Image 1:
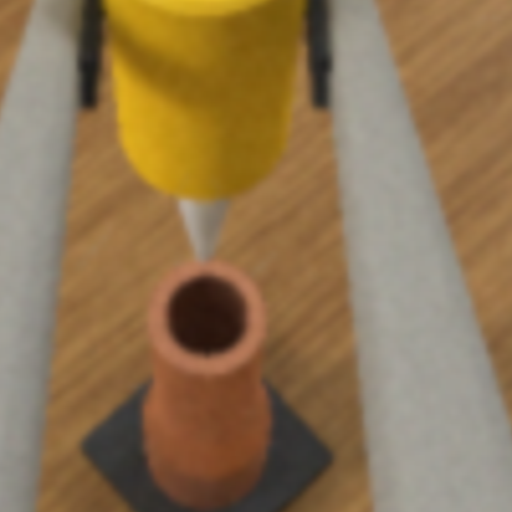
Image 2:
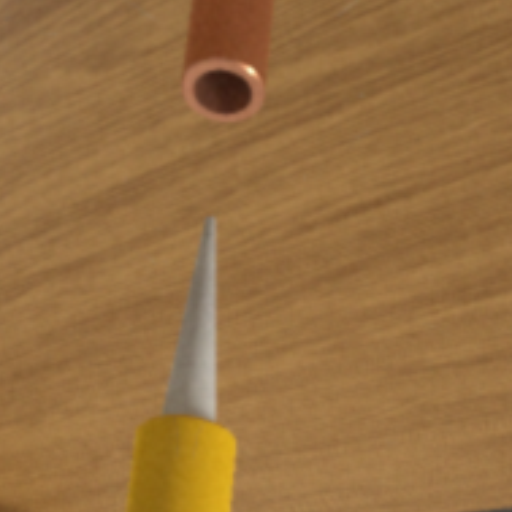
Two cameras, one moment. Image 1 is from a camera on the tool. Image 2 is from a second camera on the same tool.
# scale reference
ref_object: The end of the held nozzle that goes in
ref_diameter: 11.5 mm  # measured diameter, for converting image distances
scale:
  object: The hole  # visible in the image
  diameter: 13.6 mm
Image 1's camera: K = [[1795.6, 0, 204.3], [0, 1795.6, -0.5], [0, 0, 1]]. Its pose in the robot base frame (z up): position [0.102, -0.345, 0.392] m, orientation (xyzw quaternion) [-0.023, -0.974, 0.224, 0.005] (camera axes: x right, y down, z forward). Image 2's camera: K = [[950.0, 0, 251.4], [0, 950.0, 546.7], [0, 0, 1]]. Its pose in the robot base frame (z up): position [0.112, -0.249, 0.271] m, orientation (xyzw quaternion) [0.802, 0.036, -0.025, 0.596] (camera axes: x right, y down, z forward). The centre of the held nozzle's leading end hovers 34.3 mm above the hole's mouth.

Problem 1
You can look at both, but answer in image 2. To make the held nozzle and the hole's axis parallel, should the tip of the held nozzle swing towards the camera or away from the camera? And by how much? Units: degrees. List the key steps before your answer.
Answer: If it were straight, the held nozzle would be seen about 55° from end-on
It's seen about 55° from end-on
Its rear end leans 55 - 55 = 0°
=> 0°
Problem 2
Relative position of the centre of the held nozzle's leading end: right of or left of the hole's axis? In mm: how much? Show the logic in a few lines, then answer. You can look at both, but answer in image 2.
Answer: Tip at (210, 219), hole at (222, 92)
Gap along the axis ≈ 34.3 mm
Pushed straight in, it lands at (224, 89)
Its miss has a component of 1.8 px right
Scale that way ≈ 4.44 px/mm
Offset = 1.8 / 4.44 = 0.4 mm
=> Right, 0.4 mm
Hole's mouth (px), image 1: (207, 315)
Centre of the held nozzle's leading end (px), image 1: (204, 255)
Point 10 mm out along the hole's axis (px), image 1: (207, 297)
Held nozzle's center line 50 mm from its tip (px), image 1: (204, 124)
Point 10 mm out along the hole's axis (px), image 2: (218, 129)
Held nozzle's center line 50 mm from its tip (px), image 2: (186, 433)
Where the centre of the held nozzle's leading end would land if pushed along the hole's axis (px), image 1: (204, 321)
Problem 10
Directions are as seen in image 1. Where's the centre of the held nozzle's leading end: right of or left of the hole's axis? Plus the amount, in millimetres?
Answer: Left, 0.4 mm
